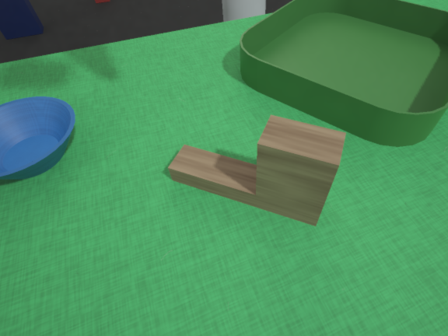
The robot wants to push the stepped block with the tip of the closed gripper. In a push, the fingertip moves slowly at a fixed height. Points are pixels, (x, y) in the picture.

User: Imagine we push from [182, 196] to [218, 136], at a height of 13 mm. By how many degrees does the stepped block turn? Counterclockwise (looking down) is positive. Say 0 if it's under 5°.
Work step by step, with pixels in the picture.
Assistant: In the picture, it goes mostly up.
The center of mass is at [271, 174]. Projected to the push's height, it's at [270, 186].
The push's line passes left of the center of mass.
Pushing up, left of the center of mass, turns it clockwise.
Answer: -38
